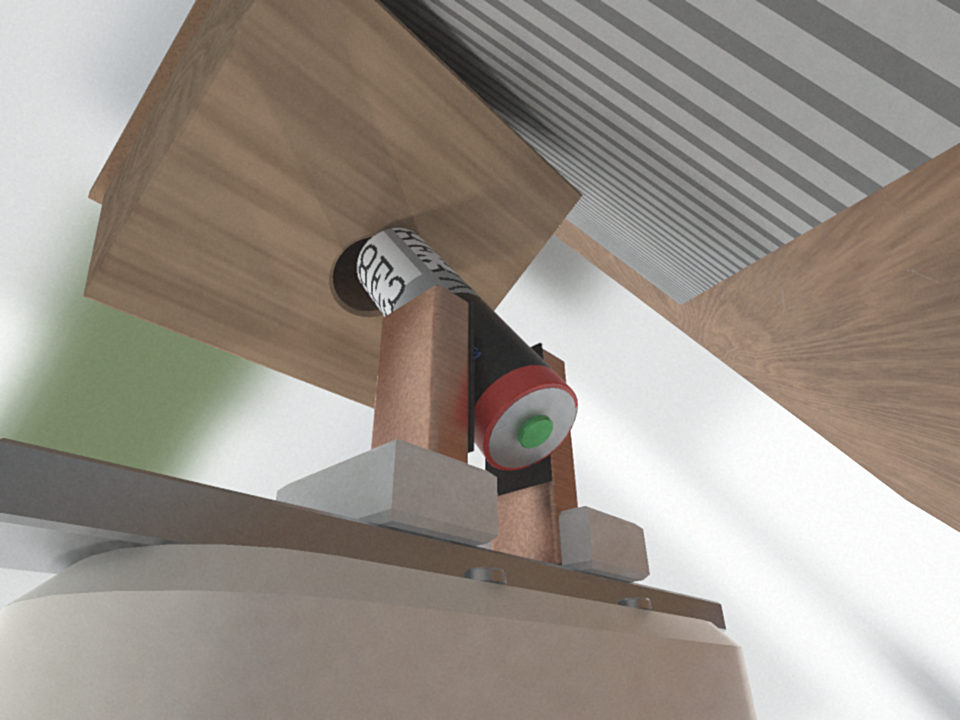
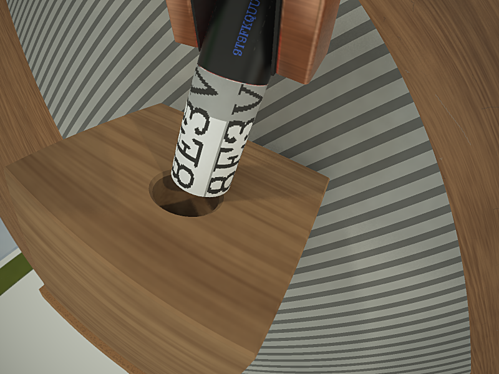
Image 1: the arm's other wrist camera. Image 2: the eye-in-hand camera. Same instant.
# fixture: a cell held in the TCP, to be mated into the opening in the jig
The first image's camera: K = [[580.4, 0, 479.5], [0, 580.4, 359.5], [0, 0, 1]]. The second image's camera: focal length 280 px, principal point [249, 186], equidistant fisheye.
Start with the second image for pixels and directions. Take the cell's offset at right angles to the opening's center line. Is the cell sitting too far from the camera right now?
Yes
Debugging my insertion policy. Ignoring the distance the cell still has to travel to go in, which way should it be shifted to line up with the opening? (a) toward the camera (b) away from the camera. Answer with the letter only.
a
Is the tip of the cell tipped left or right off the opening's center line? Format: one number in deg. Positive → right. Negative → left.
-3.0
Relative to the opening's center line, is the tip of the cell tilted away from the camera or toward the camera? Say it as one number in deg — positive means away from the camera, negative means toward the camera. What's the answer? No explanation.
1.4
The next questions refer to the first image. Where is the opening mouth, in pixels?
[374, 277]
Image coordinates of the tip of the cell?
[393, 263]
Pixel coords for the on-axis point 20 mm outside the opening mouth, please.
[400, 314]
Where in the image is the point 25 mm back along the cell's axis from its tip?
[434, 312]
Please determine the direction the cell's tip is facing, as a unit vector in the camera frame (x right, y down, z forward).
[-0.46, -0.54, 0.71]
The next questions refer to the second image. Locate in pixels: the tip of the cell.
[200, 177]
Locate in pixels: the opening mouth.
[186, 190]
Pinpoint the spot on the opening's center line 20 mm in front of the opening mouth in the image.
[198, 128]
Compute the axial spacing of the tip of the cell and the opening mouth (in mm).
2.1 mm
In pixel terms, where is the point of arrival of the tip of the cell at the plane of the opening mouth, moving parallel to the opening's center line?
[199, 183]
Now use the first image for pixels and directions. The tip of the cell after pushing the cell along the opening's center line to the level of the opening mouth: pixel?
[390, 259]
